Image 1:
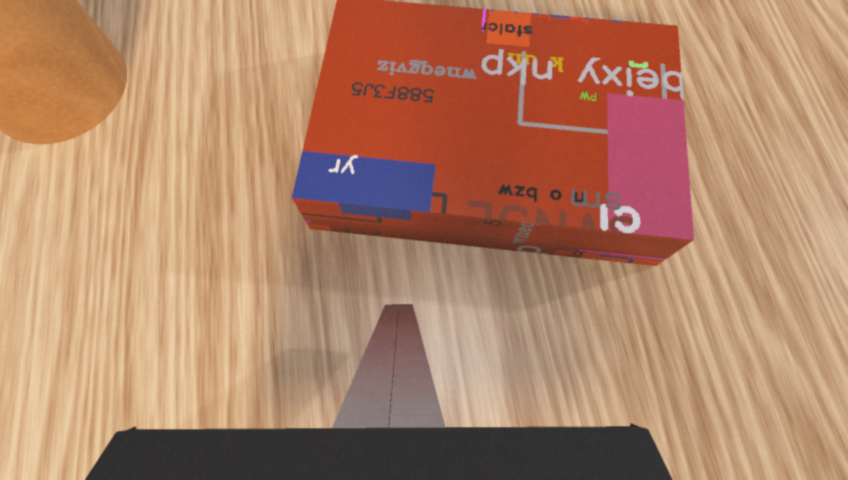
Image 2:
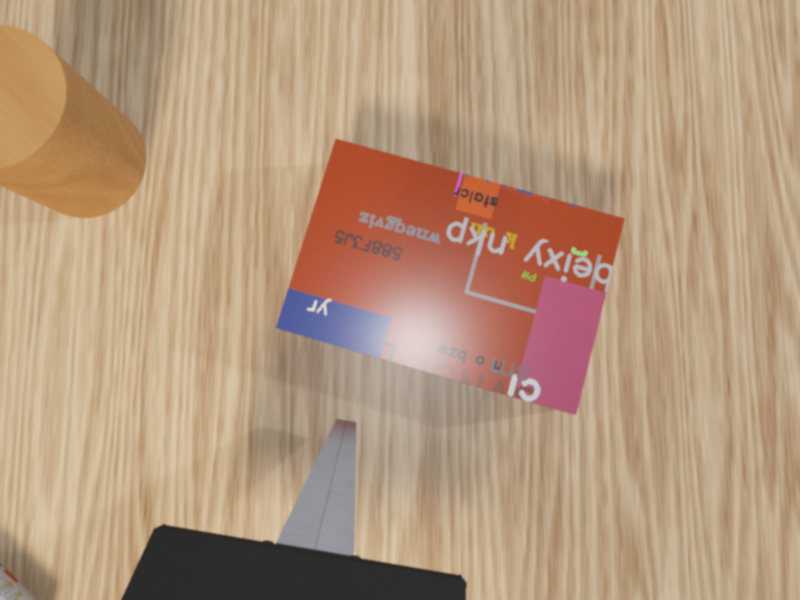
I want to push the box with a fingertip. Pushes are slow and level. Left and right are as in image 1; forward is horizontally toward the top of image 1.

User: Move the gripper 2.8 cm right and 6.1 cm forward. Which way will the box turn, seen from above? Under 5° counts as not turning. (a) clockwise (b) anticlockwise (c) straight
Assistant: c

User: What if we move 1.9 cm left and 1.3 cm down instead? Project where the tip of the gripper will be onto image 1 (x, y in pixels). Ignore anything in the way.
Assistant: [354, 321]

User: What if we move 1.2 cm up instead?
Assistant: [397, 308]

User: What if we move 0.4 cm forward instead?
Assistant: [399, 303]
